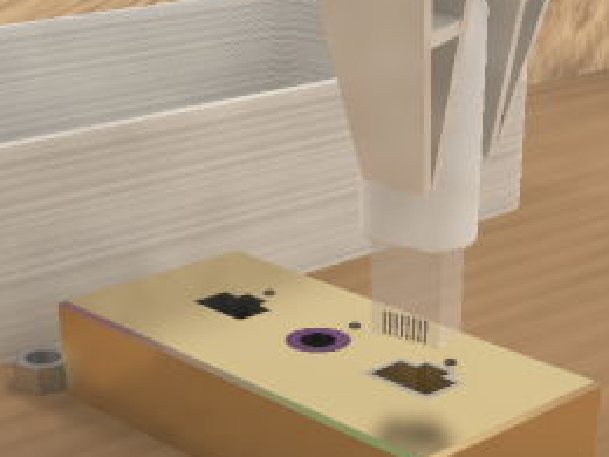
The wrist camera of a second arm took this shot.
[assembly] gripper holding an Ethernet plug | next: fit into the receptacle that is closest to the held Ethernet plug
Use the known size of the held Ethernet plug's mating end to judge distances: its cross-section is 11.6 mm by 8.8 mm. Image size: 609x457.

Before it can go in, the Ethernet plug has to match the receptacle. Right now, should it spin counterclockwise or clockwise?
clockwise

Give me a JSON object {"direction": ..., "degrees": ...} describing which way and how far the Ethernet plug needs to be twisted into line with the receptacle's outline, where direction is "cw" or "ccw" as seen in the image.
{"direction": "cw", "degrees": 13}

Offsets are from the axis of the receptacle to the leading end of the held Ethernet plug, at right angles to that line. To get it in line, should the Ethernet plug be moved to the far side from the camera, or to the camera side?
To the far side from the camera, 2 mm.

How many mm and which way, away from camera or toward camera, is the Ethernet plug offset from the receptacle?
2 mm toward the camera.
